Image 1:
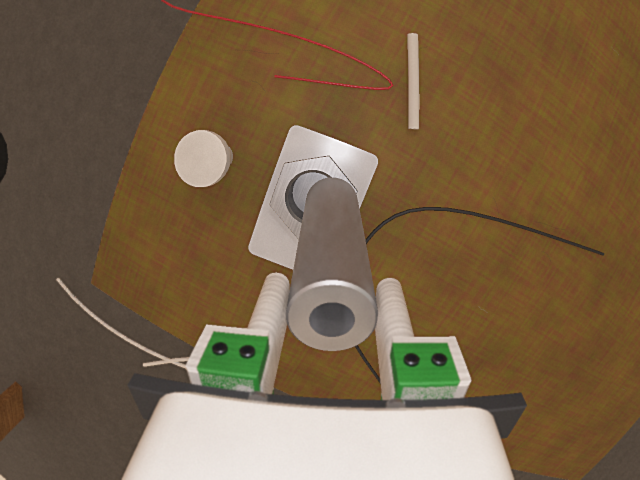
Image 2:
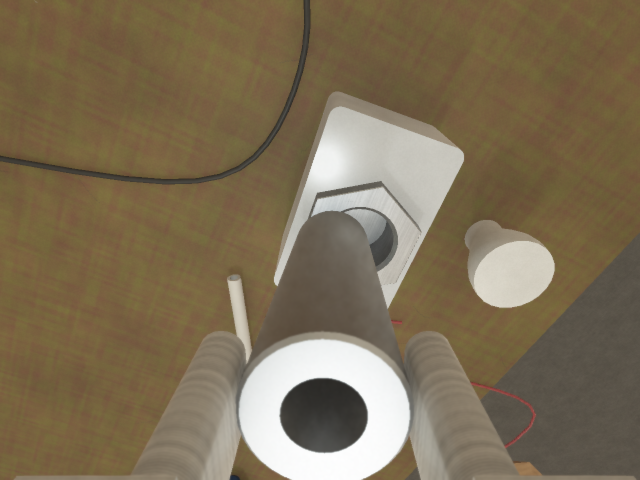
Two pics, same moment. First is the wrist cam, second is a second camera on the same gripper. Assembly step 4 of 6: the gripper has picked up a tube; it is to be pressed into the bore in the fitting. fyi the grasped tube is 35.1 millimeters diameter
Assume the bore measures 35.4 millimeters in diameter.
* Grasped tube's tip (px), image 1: (331, 202)
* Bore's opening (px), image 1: (312, 198)
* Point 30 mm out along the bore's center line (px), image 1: (309, 204)
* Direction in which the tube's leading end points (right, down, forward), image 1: [0.03, -0.46, 0.89]
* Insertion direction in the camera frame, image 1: [0.05, -0.26, 0.96]
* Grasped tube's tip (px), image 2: (332, 246)
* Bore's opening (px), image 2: (358, 243)
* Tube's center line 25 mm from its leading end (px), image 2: (331, 262)
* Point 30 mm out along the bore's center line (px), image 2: (363, 275)
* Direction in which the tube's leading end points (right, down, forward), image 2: [0.03, -0.26, 0.97]
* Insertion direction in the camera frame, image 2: [0.00, -0.46, 0.89]
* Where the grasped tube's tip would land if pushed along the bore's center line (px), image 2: (331, 240)
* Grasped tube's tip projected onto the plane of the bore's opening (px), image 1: (332, 200)

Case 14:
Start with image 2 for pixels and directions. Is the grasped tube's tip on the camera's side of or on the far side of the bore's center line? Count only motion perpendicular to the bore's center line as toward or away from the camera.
Camera's side

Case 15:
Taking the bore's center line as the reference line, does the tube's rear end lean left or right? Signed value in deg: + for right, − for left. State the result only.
0

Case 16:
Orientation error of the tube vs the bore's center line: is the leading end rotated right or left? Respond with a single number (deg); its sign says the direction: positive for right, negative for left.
0

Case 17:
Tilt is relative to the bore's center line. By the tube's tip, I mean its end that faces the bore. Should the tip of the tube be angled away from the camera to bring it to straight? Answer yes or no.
no

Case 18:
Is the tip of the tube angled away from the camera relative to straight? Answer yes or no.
yes

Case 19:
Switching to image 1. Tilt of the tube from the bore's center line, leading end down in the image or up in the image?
Up

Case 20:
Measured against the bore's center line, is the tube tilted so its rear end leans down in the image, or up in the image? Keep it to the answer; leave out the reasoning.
Down
